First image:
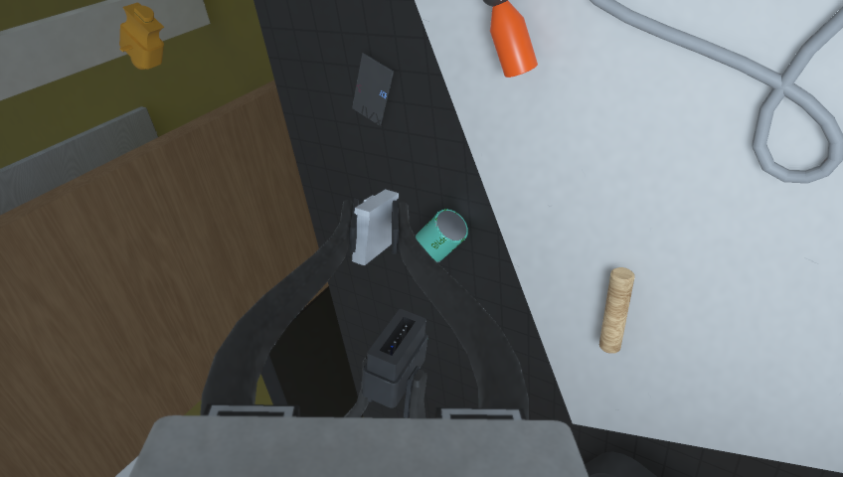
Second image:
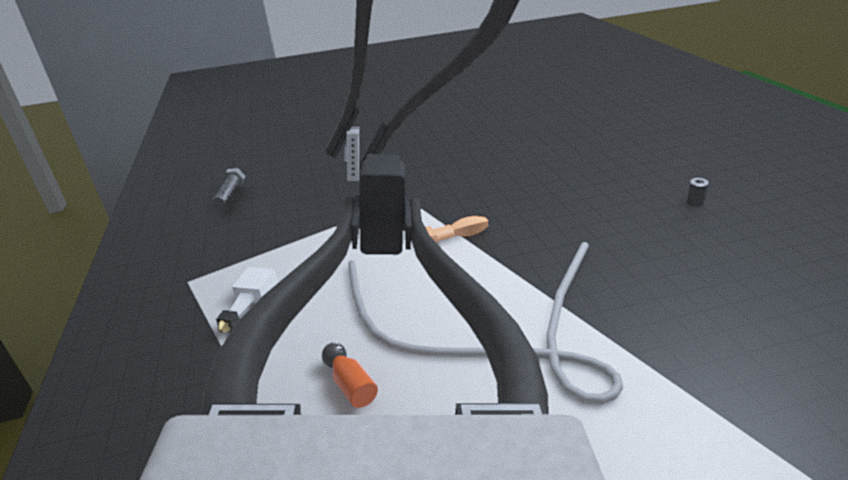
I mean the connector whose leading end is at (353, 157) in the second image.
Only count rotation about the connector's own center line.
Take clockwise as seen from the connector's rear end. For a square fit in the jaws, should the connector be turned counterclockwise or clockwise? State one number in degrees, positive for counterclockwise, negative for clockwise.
27
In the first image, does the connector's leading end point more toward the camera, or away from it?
Away
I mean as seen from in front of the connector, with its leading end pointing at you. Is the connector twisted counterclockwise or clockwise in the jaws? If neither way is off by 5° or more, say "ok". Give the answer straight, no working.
Counterclockwise
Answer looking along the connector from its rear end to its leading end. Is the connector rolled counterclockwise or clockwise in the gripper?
Clockwise
